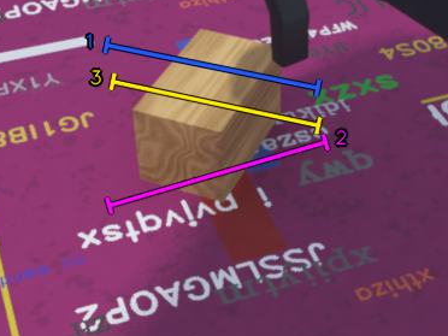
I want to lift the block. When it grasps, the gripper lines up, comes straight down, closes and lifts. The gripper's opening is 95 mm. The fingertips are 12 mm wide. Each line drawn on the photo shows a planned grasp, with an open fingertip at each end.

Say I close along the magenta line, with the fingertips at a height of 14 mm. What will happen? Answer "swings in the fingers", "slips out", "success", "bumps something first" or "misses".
slips out
